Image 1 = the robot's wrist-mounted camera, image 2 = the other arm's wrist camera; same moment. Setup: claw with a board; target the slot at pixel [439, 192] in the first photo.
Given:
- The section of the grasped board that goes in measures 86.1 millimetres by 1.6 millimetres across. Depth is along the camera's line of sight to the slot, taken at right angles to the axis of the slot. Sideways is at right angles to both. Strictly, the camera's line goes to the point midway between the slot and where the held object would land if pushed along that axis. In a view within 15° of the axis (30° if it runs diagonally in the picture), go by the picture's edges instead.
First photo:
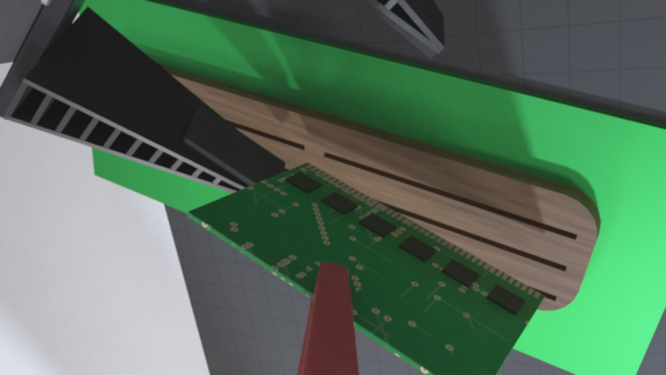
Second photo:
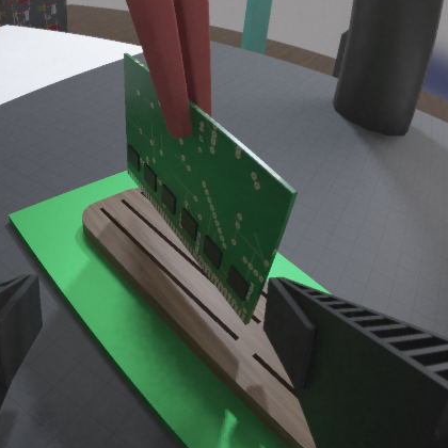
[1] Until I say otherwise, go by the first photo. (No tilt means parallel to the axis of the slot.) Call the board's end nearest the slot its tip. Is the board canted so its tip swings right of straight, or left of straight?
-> Right
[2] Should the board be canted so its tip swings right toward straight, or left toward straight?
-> Left
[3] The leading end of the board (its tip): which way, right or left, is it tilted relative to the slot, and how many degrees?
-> Right, 5.6°
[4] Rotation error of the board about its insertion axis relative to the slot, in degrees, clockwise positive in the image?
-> +8.8
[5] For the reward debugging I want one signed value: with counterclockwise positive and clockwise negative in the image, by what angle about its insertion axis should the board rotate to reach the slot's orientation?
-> 8.8°
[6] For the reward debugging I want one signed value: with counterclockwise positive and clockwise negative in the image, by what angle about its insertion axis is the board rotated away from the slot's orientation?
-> -8.8°
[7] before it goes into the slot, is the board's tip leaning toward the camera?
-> no
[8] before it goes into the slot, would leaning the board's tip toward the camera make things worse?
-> no
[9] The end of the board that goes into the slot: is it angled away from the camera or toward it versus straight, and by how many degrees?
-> Away from the camera, 3.2°
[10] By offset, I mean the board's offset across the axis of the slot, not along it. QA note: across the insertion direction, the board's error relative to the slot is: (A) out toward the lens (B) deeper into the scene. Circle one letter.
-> B
